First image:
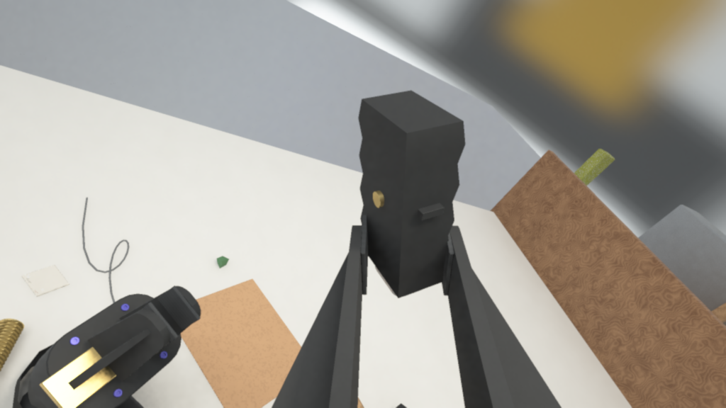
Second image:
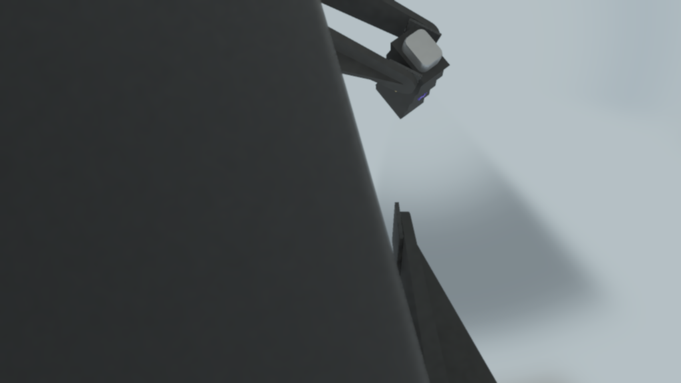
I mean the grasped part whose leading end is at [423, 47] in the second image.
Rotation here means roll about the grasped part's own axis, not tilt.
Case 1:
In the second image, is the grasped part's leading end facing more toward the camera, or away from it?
Toward
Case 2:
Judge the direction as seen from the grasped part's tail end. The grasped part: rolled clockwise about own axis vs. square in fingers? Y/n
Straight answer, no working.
No
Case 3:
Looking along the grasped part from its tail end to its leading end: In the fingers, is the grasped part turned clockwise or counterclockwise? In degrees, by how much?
Counterclockwise, 26.7°
